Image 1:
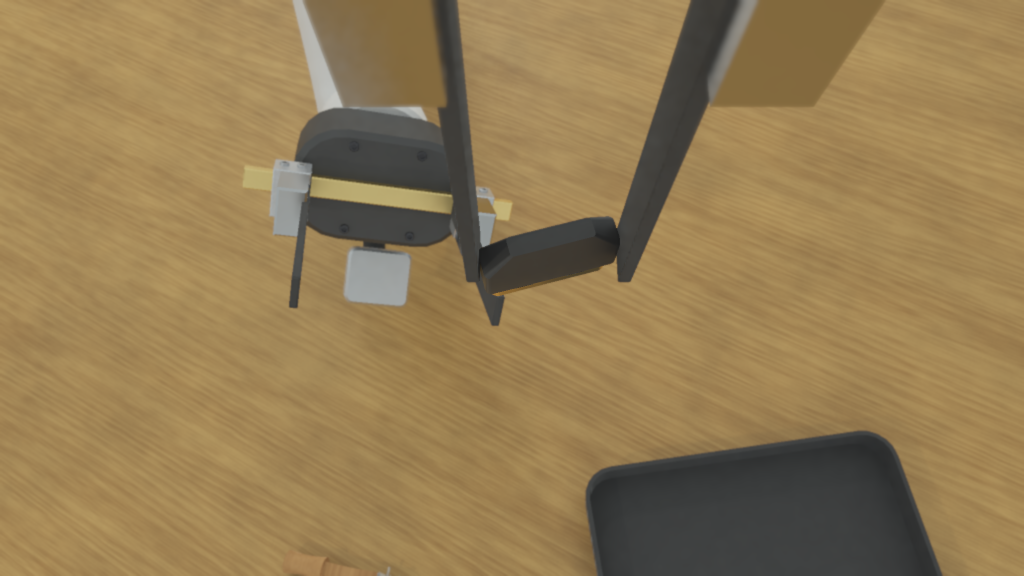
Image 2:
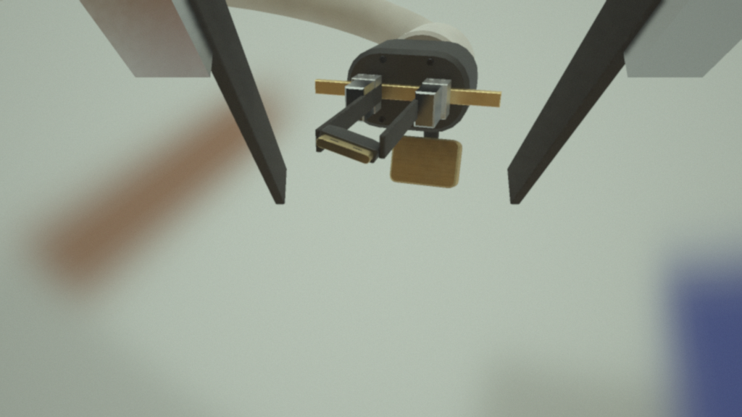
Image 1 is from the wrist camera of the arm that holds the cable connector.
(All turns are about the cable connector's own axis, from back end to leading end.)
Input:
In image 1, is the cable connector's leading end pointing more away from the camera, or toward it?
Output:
away
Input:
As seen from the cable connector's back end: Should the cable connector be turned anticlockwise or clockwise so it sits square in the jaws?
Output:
clockwise
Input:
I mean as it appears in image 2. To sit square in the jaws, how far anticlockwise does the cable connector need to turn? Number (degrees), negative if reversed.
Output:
15
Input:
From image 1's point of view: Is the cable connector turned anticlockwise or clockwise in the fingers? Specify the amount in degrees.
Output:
15° anticlockwise
